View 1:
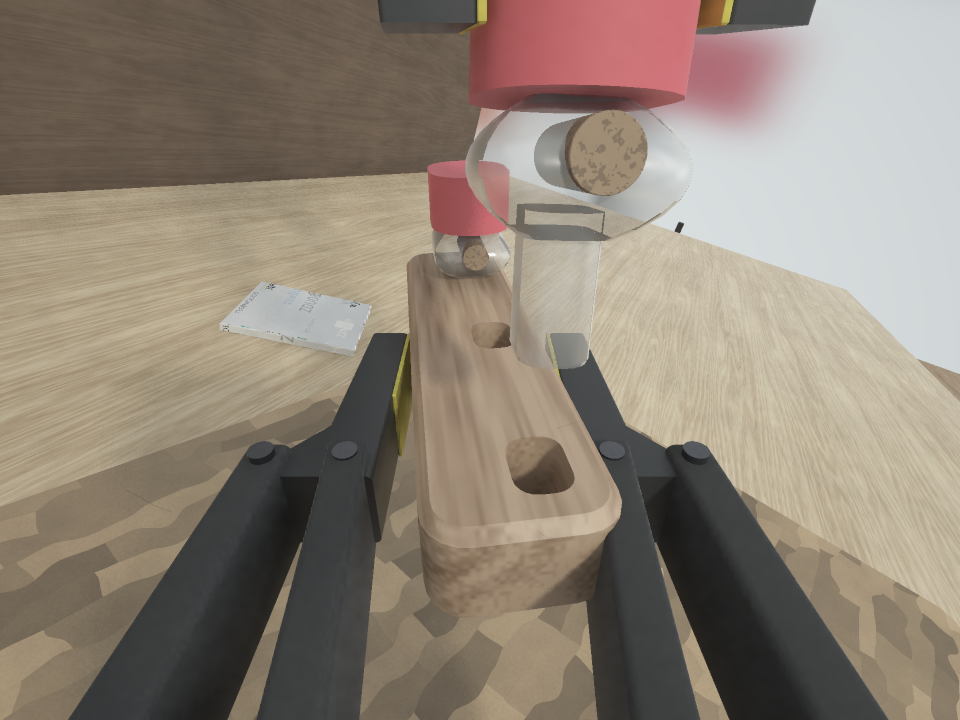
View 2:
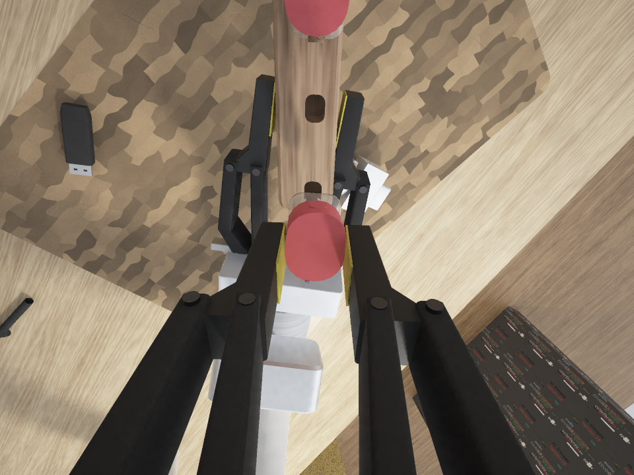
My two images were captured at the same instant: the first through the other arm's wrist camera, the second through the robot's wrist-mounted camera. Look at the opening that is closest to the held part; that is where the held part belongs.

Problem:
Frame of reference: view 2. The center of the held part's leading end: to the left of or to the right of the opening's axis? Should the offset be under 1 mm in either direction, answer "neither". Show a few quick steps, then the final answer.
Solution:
Leading end at [311, 209], opening at [312, 192]
Gap along the axis ≈ 21.4 mm
Pushed straight in, it lands at [312, 192]
Its miss has a component of 0.0 px to the left
Scale that way ≈ 1.72 px/mm
Offset = 0.0 / 1.72 = 0.0 mm
Answer: neither

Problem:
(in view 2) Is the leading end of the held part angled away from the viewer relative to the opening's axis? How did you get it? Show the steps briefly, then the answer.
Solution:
Leading end at [311, 209]
30 mm back along its center line: [313, 230]
If it were straight, that would be at [310, 239]
The difference has a component of 8.4 px toward the viewer
At about 1.93 px/mm, that's 8.4 / 1.93 = 4.4 mm
Its rear end leans asin(4.4 / 30) = 8° that way, so its leading end points away from the viewer
Answer: yes

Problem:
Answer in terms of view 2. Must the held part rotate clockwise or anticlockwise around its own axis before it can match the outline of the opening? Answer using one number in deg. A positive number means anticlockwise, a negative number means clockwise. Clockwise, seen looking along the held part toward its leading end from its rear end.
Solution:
3

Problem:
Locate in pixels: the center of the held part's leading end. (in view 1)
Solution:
[546, 351]

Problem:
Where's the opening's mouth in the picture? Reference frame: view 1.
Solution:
[538, 463]

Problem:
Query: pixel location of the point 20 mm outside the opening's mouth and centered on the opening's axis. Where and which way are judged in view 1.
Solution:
[546, 359]

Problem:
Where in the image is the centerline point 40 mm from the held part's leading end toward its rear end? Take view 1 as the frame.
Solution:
[574, 26]

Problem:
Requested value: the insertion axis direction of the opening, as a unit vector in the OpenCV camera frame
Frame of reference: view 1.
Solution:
[0.00, 0.87, 0.50]

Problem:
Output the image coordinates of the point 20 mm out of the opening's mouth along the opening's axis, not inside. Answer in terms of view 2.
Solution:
[311, 207]

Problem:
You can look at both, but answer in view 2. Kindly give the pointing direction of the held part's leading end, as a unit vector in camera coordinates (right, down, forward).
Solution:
[-0.04, -0.38, 0.92]

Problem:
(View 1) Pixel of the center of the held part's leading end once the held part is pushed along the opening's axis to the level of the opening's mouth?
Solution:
[538, 463]
